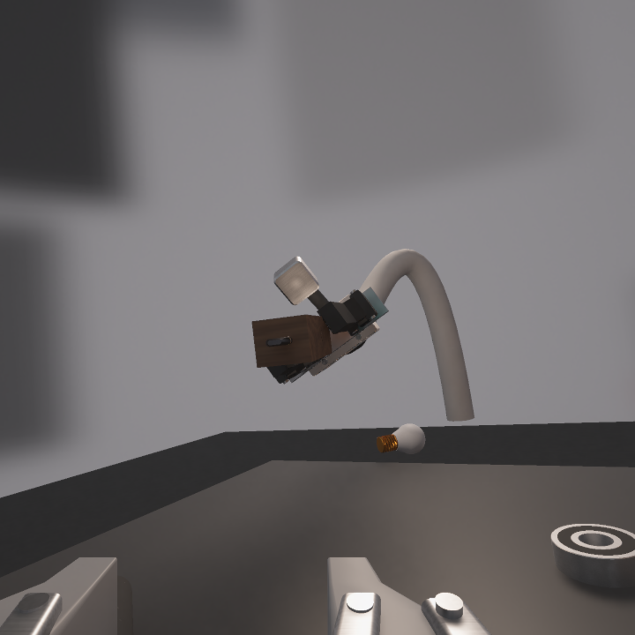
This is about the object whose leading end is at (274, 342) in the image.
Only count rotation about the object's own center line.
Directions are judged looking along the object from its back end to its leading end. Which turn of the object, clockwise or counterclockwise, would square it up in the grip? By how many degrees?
29.7° clockwise
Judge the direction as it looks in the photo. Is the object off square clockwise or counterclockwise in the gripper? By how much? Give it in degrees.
29.7° clockwise
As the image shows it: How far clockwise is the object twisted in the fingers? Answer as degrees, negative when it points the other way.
29.7
